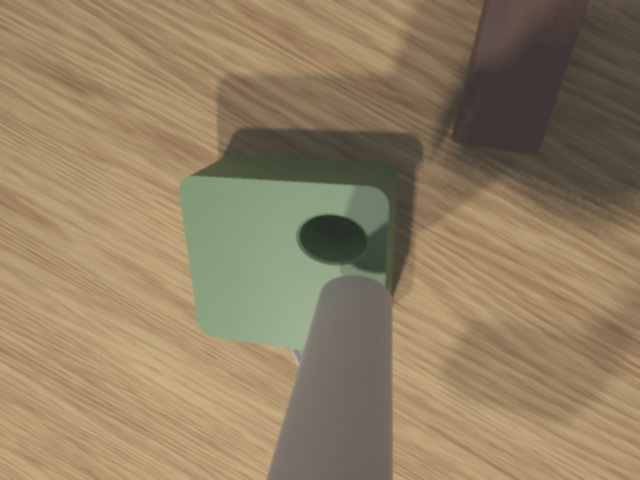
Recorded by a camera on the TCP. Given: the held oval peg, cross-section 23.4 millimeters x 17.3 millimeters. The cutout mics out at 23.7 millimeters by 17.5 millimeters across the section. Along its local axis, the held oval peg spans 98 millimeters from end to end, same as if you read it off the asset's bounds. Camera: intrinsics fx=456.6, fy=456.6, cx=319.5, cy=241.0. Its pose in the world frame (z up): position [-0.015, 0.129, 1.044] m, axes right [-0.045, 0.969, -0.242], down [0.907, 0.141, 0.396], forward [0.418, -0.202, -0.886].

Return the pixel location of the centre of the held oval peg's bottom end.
(355, 299)
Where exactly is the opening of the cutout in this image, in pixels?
(332, 239)
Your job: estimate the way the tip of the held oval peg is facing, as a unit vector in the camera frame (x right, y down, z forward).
[0.14, -0.39, 0.91]
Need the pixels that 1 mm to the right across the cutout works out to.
3.0
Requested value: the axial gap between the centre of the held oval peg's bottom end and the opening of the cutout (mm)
13 mm
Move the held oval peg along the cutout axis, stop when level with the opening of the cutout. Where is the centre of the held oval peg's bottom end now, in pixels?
(361, 280)
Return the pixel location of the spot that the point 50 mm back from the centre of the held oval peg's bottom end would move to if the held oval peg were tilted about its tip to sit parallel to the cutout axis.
(316, 412)
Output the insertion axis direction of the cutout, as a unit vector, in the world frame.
[0.00, 0.00, -1.00]
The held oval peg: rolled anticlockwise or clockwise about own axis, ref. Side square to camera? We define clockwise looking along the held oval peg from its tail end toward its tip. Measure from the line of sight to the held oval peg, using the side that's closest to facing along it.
Anticlockwise
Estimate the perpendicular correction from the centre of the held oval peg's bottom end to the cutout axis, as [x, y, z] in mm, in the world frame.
[-13.6, -11.3, 0.0]
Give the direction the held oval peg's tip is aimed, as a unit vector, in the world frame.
[0.02, -0.10, -0.99]
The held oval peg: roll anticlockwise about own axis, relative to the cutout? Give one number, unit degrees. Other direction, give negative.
-1.0
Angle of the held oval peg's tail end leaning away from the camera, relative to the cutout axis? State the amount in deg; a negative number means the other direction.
-2.6
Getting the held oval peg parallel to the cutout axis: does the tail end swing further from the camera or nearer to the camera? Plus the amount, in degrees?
Further, 2.6°
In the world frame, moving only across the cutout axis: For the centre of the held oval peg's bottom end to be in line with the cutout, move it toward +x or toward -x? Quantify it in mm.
-x, 14 mm
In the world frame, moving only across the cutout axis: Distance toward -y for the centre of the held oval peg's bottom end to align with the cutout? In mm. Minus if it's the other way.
11
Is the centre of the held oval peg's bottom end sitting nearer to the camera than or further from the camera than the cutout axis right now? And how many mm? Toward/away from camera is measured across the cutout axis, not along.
Further, 10 mm
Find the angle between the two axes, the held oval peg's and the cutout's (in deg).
5.9°
